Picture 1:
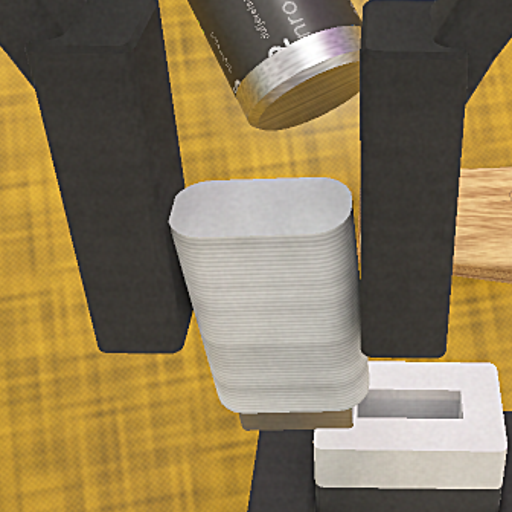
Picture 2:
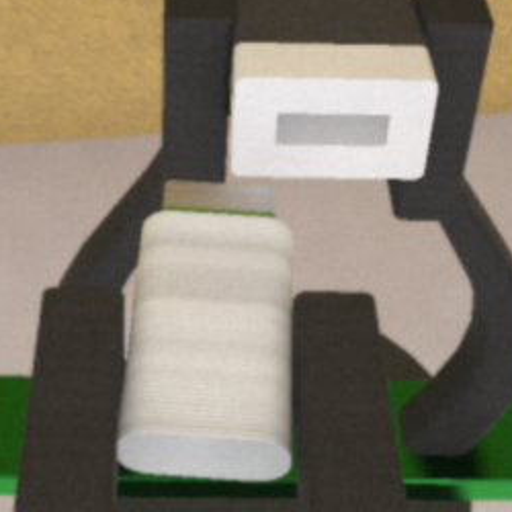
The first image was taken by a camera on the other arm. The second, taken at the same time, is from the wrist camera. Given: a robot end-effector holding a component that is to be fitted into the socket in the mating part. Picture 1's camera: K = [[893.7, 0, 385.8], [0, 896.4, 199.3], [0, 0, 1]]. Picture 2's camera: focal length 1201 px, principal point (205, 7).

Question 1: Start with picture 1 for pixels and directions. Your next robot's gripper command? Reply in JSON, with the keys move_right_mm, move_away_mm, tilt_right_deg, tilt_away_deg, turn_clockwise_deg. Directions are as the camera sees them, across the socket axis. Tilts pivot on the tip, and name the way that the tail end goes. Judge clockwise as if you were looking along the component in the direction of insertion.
{"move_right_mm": 14.5, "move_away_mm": 6.4, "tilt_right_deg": 4, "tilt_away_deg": 8, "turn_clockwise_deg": 0}

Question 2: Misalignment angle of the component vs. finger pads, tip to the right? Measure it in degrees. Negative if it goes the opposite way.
3.6

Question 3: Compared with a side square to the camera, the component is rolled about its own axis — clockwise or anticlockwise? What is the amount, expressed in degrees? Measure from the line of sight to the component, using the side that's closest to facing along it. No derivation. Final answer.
clockwise, 13.4°
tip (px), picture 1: (299, 414)
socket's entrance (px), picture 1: (409, 403)
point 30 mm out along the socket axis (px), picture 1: (417, 225)
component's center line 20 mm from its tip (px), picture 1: (280, 309)
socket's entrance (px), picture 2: (332, 129)
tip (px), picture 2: (220, 195)
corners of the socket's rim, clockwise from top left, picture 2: (277, 112), (390, 114), (386, 146), (274, 144)
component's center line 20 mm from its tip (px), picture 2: (211, 329)
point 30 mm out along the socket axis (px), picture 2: (358, 306)
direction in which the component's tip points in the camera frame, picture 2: [0.06, -0.66, 0.75]
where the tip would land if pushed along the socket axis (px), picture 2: (219, 168)
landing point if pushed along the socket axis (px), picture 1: (301, 441)

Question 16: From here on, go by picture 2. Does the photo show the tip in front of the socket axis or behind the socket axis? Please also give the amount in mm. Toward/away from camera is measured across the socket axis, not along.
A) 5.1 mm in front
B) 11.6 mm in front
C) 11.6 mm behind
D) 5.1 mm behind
D

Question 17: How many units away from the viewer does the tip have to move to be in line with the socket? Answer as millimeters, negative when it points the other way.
-5.1

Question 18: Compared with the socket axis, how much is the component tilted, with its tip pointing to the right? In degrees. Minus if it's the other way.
4.6

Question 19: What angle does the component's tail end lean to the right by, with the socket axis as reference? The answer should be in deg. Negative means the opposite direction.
-4.6
